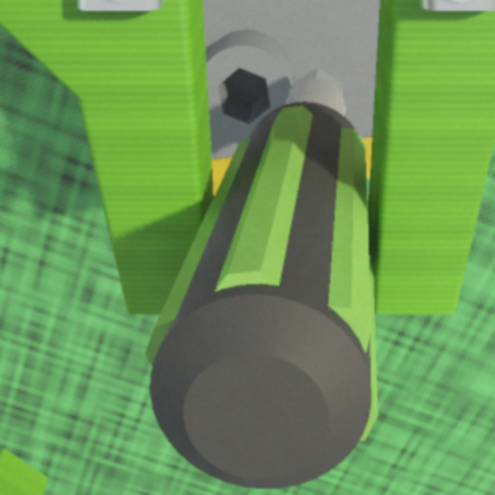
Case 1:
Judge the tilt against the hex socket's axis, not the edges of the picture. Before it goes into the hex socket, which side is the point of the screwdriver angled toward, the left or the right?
It's angled toward the right.
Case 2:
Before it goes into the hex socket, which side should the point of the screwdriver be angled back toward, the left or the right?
It should be angled back toward the left.
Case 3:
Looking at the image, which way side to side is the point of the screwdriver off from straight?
Right
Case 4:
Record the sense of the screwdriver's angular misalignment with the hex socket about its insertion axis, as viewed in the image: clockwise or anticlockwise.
clockwise
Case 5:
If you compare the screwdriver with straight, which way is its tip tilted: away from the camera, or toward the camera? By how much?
Away from the camera, 5 degrees
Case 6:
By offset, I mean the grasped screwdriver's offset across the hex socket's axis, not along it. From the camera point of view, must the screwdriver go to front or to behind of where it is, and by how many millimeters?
To behind, 3.1 mm
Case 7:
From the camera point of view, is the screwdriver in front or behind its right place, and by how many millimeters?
In front, 3.1 mm
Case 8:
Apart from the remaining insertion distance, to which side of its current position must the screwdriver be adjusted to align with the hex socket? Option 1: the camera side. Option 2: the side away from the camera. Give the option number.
2
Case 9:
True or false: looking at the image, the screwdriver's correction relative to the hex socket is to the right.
False
